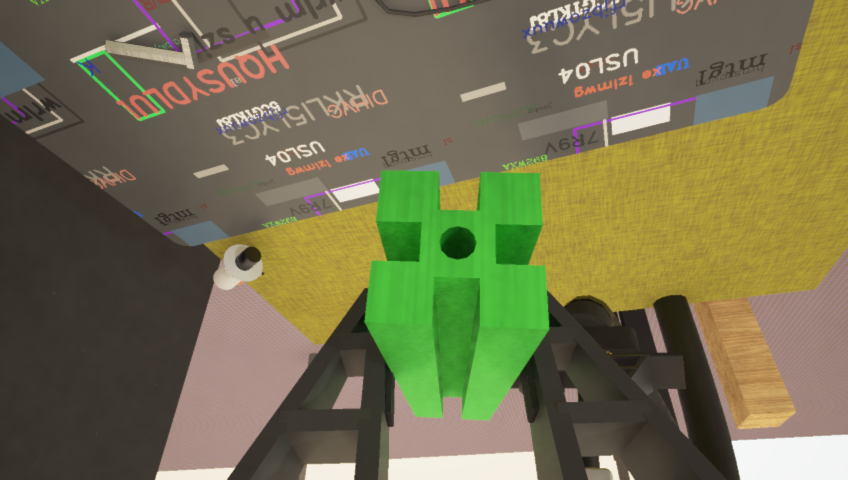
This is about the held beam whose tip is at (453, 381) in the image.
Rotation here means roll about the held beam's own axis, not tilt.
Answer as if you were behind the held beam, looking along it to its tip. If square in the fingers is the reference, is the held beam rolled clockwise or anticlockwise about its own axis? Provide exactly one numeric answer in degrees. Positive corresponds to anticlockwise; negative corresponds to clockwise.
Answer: -5

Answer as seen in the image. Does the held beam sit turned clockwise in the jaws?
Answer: Yes

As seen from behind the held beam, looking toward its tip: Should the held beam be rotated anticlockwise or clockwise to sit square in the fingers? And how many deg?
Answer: 5° anticlockwise
